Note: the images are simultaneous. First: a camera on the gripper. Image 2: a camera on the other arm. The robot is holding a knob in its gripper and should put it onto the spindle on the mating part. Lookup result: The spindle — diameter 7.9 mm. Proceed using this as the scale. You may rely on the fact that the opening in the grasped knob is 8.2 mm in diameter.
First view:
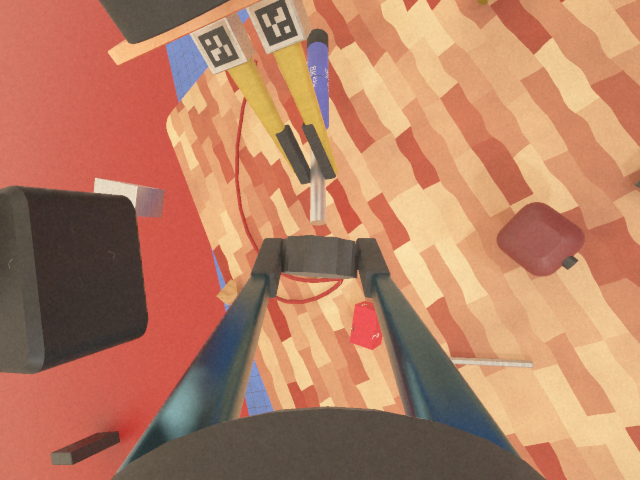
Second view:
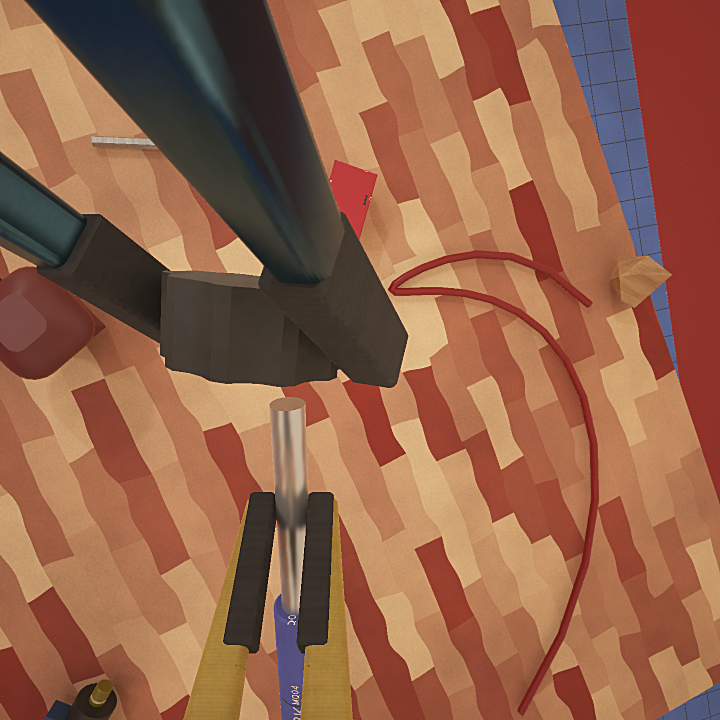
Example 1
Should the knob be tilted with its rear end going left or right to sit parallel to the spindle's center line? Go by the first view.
right
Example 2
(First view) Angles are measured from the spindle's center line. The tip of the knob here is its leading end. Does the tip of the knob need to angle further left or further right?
Further left
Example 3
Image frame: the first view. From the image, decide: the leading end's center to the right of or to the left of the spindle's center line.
right
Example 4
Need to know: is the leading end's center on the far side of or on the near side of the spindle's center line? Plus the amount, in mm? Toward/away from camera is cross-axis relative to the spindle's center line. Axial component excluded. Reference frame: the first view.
near side, 8.3 mm
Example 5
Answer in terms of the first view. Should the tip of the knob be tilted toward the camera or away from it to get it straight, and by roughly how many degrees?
Away from the camera, 7°
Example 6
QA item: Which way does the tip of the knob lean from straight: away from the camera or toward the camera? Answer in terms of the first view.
The tip leans 7° toward the camera.
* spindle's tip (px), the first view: (318,222)
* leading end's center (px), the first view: (321,242)
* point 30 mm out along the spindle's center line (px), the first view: (318,283)
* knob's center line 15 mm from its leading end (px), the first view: (318,274)
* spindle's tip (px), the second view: (287,403)
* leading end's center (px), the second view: (255,360)
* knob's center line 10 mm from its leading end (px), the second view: (259,309)
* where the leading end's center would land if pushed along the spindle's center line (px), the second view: (259,417)
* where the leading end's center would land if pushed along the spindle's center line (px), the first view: (321,217)
